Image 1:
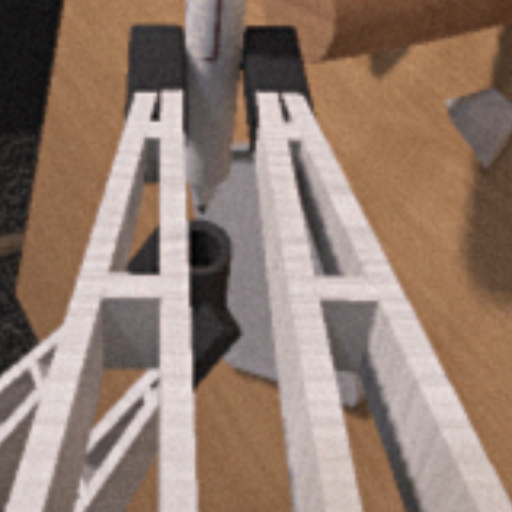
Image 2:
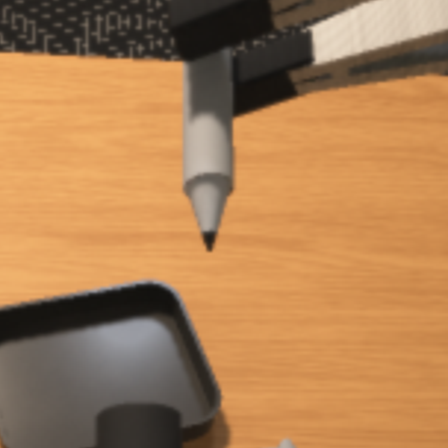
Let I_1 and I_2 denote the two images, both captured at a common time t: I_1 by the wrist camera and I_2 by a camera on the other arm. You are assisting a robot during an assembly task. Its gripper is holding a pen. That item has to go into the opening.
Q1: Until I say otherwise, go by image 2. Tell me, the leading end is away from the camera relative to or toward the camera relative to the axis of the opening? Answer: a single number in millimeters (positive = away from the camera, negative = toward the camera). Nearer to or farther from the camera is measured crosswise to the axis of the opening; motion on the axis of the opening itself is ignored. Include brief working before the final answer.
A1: Image 2: leading end at (209, 250), opening at (138, 416)
Image 1: leading end at (202, 211), opening at (198, 245)
Let g be the gap along the axis, d the offset away from image 2's camera, and s the offset to the right in image 2
s ≈ 13.7 mm
In image 2 it looks 29.7 mm out along the axis: 0.95 g - 0.32 d + 0.02 s = 29.7
In image 1 it looks 0.3 mm across the axis (right is positive): 0.91 d + 0.41 s = 0.3
Solving: g = 29.0 mm, d = -5.8 mm
So: -5.8

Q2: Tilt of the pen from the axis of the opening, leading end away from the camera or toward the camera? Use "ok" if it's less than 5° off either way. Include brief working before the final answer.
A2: Leading end at (209, 250)
30 mm back along its center line: (207, 107)
If it were straight, that would be at (204, 108)
The difference has a component of 0.9 px toward the camera
At about 3.76 px/mm, that's 0.9 / 3.76 = 0.2 mm
Its back end leans asin(0.2 / 30) = 0° that way
So: ok

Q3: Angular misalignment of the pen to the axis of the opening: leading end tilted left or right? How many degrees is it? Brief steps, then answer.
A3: Leading end at (209, 250)
30 mm back along its center line: (207, 107)
If it were straight, that would be at (204, 108)
The difference has a component of 3.5 px right
At about 5.36 px/mm, that's 3.5 / 5.36 = 0.7 mm
Its back end leans asin(0.7 / 30) = 1° that way, so its leading end points left
So: 1° left
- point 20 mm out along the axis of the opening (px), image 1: (202, 185)
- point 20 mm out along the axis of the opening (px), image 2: (136, 315)
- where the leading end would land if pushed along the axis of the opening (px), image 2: (215, 402)
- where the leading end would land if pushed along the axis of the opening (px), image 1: (195, 301)
